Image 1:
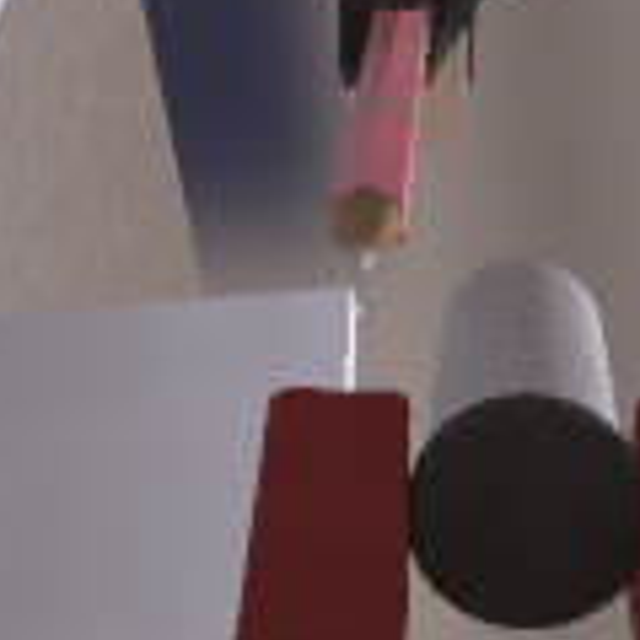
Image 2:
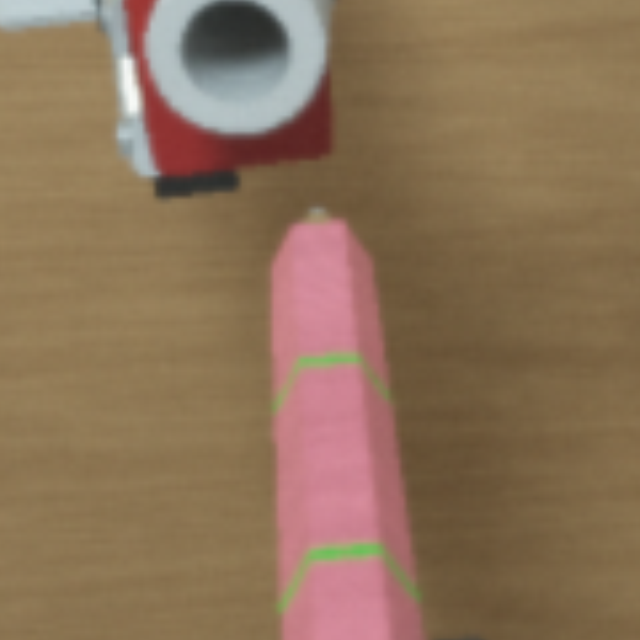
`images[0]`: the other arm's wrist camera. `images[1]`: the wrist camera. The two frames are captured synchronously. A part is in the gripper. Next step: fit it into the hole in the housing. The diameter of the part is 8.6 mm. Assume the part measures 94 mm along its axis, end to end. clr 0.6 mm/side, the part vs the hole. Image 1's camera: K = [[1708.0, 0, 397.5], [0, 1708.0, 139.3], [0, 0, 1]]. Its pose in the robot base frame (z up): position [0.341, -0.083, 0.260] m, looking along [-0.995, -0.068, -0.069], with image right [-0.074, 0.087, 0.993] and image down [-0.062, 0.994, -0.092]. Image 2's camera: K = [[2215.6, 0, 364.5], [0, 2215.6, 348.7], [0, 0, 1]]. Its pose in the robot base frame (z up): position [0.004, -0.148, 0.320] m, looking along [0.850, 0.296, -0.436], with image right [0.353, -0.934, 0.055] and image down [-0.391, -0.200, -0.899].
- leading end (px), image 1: (358, 269)
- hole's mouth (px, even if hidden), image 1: (518, 332)
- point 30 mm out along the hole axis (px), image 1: (514, 232)
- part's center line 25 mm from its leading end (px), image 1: (375, 174)
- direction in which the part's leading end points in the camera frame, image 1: [-0.05, 0.34, -0.94]
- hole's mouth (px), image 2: (235, 51)
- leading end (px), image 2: (316, 213)
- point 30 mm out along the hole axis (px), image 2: (204, 173)
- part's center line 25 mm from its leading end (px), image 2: (326, 328)
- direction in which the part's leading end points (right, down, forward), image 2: [-0.05, -0.42, 0.91]
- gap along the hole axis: 0 mm
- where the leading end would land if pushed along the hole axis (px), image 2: (316, 213)
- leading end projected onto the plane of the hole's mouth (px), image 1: (358, 270)
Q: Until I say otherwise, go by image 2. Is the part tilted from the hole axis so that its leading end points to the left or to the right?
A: left
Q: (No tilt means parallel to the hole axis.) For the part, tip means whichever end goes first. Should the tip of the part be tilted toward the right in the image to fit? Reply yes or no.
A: yes
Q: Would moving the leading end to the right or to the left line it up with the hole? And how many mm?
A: 10 mm left
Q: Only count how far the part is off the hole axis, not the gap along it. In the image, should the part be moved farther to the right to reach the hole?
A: No
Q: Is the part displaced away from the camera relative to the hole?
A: Yes
